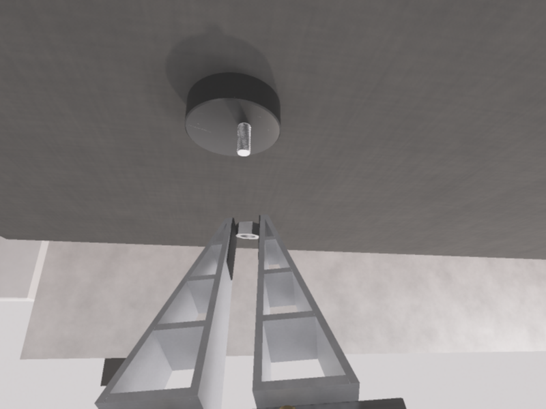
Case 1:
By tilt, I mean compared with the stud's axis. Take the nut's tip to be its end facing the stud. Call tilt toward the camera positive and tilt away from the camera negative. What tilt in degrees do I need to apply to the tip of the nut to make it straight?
-6.1°
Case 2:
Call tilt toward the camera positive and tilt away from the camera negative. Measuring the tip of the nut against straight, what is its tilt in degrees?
+6.1°
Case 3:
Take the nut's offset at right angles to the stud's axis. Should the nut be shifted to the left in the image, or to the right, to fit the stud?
It should be shifted to the left.
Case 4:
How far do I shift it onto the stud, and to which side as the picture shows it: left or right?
3.9 mm to the left
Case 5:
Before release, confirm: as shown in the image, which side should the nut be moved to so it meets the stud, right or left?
Left
